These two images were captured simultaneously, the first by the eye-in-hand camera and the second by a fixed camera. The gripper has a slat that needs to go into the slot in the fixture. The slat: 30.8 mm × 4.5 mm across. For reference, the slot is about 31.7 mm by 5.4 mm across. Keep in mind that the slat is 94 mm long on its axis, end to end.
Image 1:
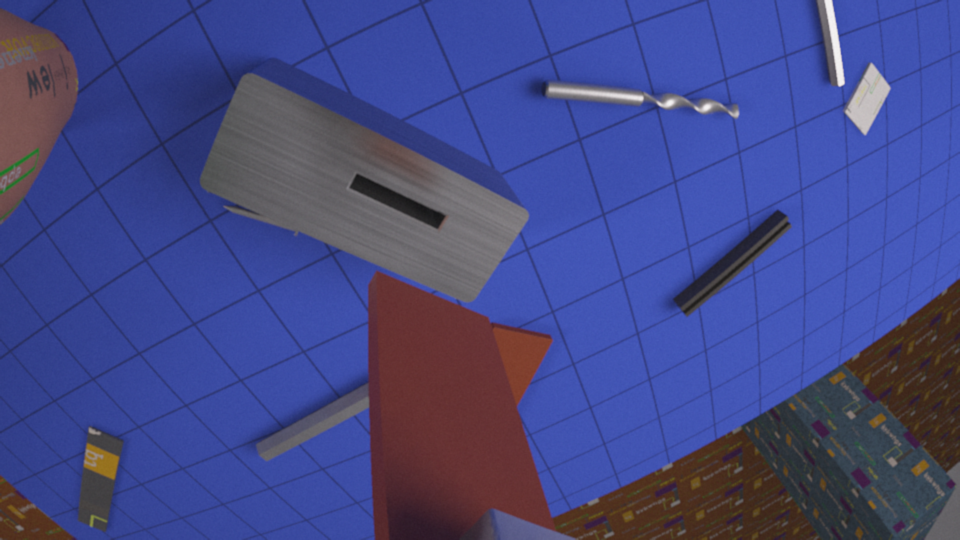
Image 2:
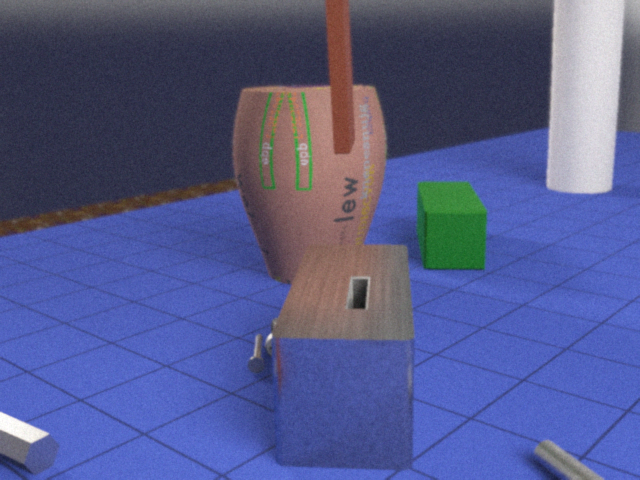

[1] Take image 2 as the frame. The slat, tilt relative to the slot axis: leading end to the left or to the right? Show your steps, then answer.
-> Leading end at (345, 146)
30 mm back along its center line: (339, 42)
If it were straight, that would be at (344, 42)
The difference has a component of 4.5 px to the left
At about 3.5 px/mm, that's 4.5 / 3.5 = 1.3 mm
Its tail end leans asin(1.3 / 30) = 2° that way, so its leading end points to the right
Answer: Right

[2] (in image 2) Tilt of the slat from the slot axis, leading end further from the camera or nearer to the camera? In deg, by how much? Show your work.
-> If it were straight, the slat would be seen about 83° from end-on
It's seen about 83° from end-on
Its tail end leans 83 - 83 = 0°
Answer: 0 degrees

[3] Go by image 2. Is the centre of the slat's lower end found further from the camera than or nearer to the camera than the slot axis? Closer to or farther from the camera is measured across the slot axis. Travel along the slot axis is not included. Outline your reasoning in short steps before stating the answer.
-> Image 2: leading end at (345, 146), slot at (358, 291)
Image 1: leading end at (430, 301), slot at (398, 202)
Let g be the gap along the axis, d the offset away from image 2's camera, and s the offset to the right in image 2
s ≈ -3.8 mm
In image 2 it looks 42.8 mm out along the axis: 0.95 g + 0.31 d = 42.8
In image 1 it looks 3.8 mm across the axis (right is positive): -0.84 d + 0.55 s = 3.8
Solving: g = 47.3 mm, d = -7.0 mm
Answer: Nearer

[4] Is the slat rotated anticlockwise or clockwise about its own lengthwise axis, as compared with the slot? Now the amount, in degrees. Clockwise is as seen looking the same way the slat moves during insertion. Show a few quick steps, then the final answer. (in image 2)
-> Across its leading end, its midline runs from (337, 147) to (352, 146)
Matched to the slot, that would run from (337, 147) to (352, 146)
So it's rolled about 0°
Answer: 0 degrees
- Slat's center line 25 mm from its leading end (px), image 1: (442, 371)
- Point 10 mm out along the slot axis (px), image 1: (400, 215)
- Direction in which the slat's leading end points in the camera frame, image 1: [-0.17, -0.52, 0.84]
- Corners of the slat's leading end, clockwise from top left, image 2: (341, 141), (355, 140), (350, 153), (334, 154)
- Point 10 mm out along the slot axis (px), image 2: (358, 261)
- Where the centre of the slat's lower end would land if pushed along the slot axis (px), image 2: (346, 298)
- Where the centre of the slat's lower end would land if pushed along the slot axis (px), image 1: (413, 221)

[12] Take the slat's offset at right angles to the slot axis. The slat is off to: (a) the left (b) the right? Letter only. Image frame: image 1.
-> b

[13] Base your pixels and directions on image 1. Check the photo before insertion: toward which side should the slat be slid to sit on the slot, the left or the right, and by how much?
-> The left, 3.6 mm

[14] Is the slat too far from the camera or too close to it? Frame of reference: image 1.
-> Too far from the camera, by 7.1 mm.

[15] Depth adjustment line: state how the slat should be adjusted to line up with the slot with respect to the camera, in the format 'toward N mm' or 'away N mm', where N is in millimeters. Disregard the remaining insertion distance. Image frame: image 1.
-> toward 7.1 mm

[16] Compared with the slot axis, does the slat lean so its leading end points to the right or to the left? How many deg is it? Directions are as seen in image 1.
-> Right, 1 degree

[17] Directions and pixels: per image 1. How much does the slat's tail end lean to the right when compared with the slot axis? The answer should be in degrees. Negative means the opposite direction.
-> -1
